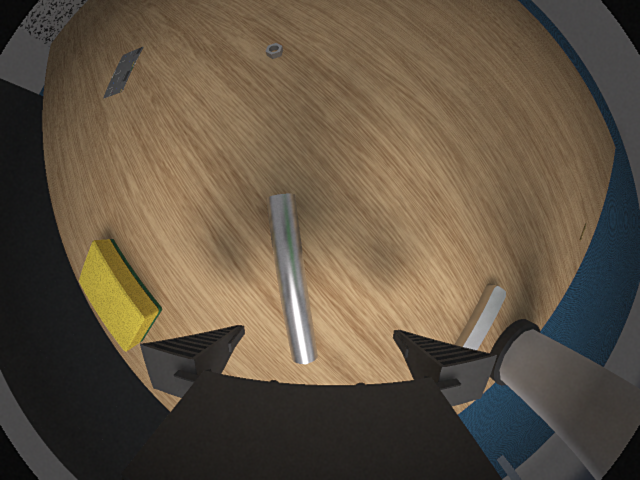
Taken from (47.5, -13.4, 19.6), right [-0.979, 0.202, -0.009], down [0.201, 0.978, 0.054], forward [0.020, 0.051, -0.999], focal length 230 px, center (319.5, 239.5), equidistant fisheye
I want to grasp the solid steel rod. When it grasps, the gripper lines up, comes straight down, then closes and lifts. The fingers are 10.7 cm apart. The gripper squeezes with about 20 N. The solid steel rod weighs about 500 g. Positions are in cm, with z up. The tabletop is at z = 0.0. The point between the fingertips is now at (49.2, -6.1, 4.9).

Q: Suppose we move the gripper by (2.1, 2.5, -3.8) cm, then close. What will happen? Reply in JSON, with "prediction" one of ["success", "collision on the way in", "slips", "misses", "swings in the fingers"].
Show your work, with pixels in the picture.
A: Open fingertips: (245, 338) and (361, 344)
Their height above the table: 1.0 cm
Way in: clear.
The fingers overlap it by 1.4 cm from their tips.
Width at the pads: 2.4 cm
Once gripped, the pads press on it about 10° from head-on.
Weight: about 500 g
Center of mass: (292, 283), 5.8 cm horizontally from the middle of where it's gripped
That's more twist than the pads can resist.
Answer: {"prediction": "swings in the fingers"}

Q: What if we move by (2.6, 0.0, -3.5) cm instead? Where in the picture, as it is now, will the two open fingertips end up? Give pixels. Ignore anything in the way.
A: (230, 316) and (352, 323)
